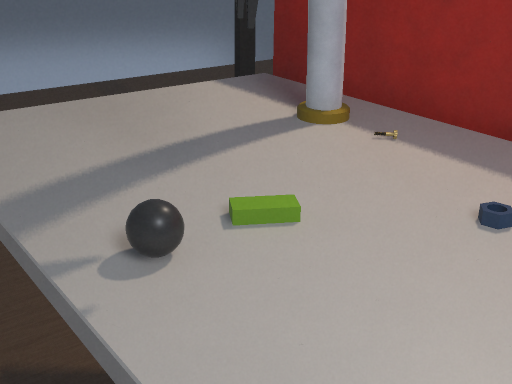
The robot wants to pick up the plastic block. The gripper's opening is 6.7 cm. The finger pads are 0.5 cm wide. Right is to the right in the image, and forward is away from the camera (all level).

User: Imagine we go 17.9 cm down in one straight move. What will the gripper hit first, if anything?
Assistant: Nothing
